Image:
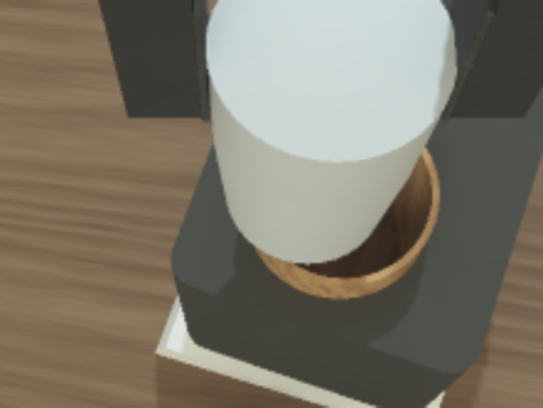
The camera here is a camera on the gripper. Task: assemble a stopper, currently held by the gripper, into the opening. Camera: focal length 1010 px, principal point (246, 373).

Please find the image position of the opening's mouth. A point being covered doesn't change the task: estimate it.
(342, 191)

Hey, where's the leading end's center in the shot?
(304, 190)

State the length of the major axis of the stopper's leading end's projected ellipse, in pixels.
159

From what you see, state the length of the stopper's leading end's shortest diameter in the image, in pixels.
142

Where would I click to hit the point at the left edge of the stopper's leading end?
(227, 174)

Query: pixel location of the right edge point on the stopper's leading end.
(382, 206)

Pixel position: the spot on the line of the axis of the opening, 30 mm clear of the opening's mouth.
(361, 118)

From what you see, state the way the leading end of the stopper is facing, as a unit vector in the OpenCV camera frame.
[-0.03, 0.29, 0.96]

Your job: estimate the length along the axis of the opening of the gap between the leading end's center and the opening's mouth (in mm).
9

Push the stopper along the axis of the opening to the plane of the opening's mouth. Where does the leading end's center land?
(301, 209)

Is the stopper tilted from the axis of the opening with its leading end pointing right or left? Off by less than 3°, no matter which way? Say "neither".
neither

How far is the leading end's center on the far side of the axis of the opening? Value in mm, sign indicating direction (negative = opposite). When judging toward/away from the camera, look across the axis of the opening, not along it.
-5

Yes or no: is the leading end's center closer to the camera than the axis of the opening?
Yes

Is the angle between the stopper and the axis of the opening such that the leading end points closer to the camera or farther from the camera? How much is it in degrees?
6° closer
